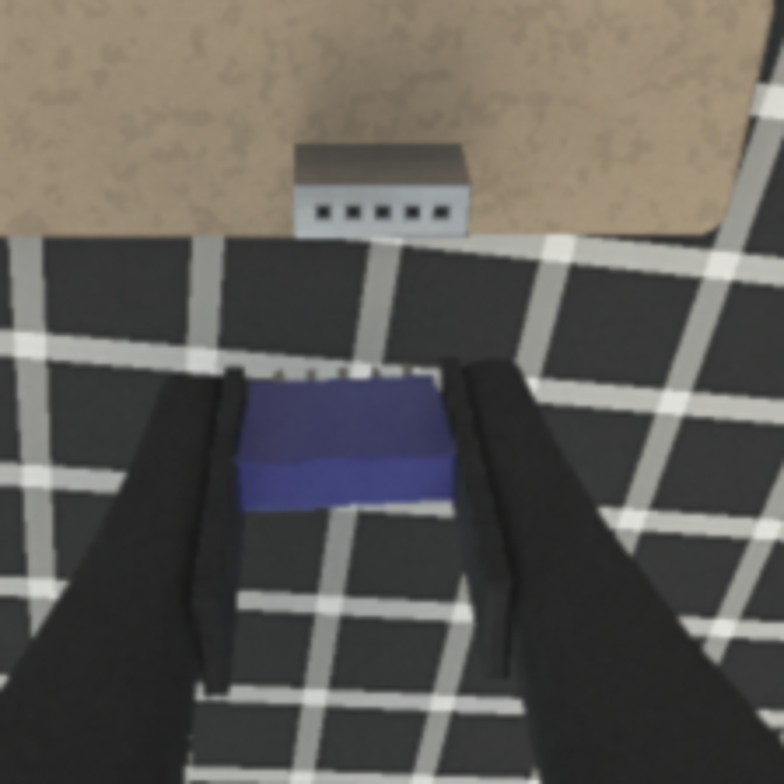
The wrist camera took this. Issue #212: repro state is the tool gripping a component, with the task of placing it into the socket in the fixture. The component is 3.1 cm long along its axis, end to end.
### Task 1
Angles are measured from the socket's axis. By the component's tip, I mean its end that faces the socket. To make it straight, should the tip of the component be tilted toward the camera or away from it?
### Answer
The tip should be tilted 15.9° toward the camera.
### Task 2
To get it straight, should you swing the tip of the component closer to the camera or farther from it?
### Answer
closer
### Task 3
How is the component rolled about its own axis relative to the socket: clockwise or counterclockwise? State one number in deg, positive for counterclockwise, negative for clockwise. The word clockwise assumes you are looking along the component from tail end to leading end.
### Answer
2.2
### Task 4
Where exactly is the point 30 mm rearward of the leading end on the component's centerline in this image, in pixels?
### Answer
[347, 478]
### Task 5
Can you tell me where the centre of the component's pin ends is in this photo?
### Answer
[343, 371]
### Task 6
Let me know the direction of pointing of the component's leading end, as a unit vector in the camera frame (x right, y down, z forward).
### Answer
[-0.07, -0.34, 0.94]
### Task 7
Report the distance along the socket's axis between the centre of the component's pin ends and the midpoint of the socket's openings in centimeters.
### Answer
1.84 cm
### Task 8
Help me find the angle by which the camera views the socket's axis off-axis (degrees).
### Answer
25.9°
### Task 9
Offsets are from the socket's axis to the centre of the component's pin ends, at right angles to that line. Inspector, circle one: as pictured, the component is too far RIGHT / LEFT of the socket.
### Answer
Left
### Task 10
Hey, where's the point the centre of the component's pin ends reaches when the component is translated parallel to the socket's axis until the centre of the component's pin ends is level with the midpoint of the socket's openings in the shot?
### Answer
[339, 289]
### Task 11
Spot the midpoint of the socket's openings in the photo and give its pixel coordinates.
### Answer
[383, 213]
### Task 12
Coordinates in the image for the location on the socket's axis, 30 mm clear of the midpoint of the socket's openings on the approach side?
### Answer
[399, 350]
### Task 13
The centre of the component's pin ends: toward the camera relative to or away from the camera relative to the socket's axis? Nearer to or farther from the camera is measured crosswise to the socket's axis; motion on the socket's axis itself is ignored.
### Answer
away
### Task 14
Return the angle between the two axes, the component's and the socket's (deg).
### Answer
15.9°
